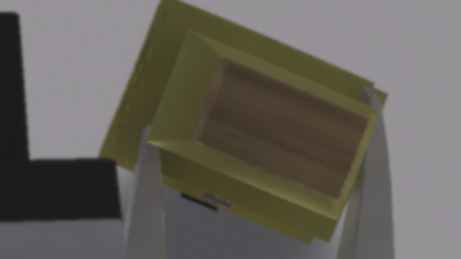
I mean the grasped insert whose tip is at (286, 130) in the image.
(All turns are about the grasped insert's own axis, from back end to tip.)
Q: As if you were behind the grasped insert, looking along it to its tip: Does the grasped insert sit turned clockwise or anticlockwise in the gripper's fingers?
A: Anticlockwise

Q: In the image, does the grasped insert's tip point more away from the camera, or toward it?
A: Toward
